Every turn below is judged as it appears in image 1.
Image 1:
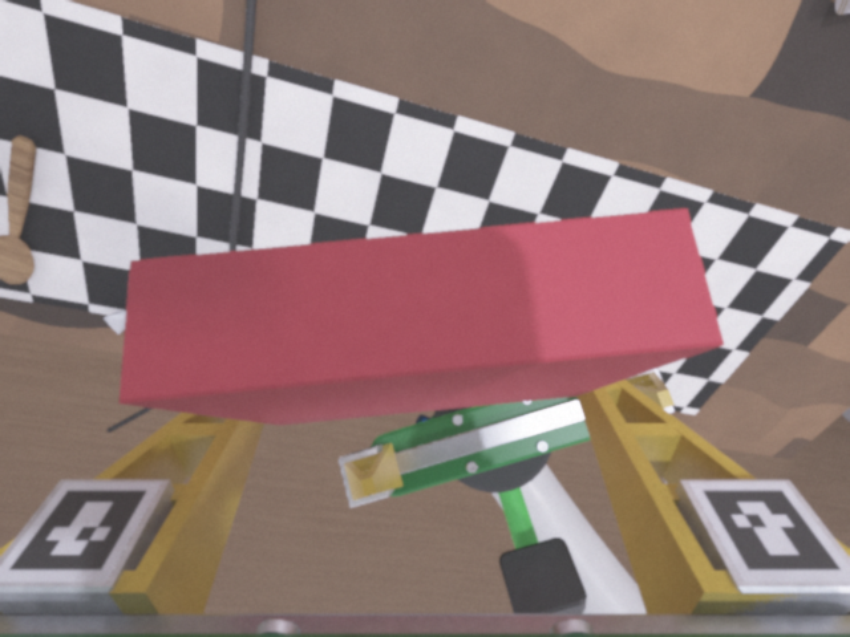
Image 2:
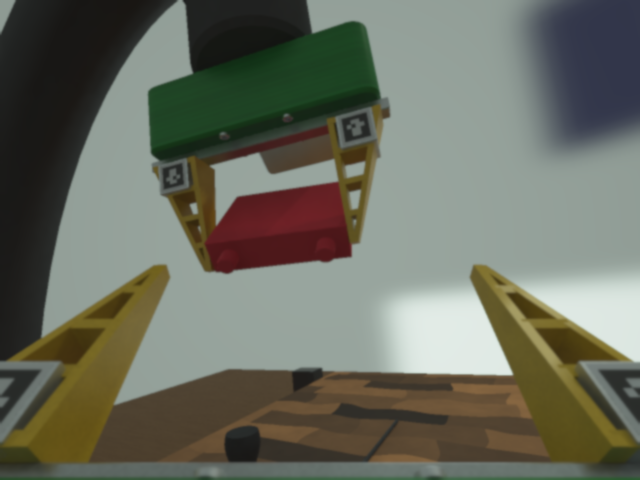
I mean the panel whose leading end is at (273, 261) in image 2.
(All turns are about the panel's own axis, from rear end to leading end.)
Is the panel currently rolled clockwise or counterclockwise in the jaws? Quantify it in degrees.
counterclockwise, 5 degrees

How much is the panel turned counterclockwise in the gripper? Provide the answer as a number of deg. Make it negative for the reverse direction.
5
